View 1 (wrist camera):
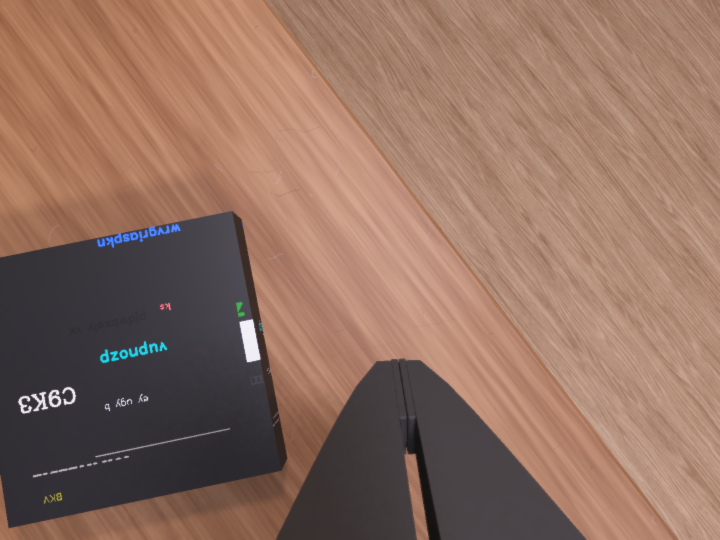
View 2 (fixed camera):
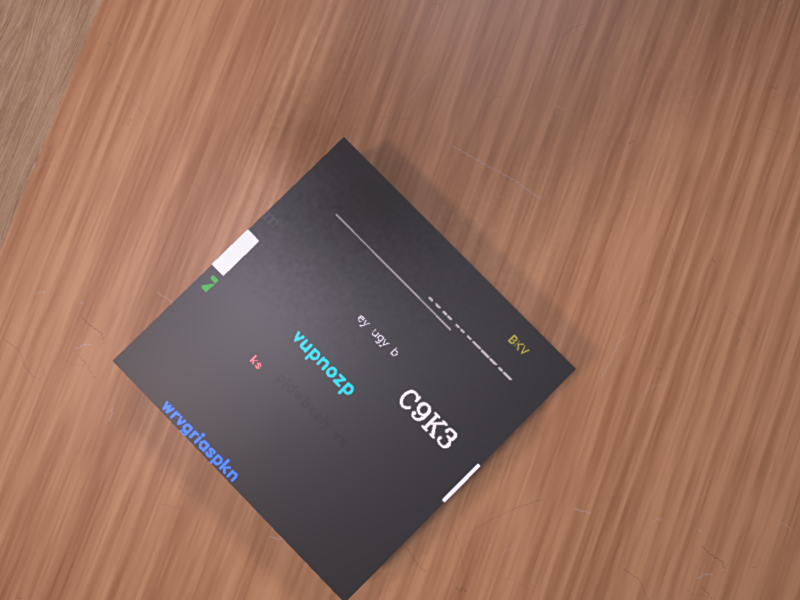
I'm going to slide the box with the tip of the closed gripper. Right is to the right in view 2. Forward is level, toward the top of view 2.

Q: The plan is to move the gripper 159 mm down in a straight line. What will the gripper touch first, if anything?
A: The table
